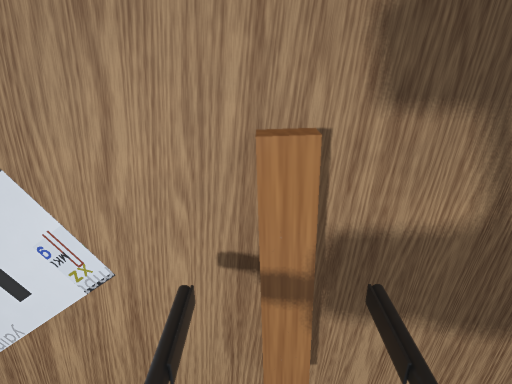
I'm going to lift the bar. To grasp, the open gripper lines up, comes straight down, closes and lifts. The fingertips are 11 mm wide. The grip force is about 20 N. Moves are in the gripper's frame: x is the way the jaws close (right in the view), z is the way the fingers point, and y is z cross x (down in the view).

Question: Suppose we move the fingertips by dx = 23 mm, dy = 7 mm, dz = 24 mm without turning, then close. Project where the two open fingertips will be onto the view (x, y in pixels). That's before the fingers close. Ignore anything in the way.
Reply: (244, 274) and (390, 273)

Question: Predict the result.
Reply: It's held firmly, and lifts cleanly.
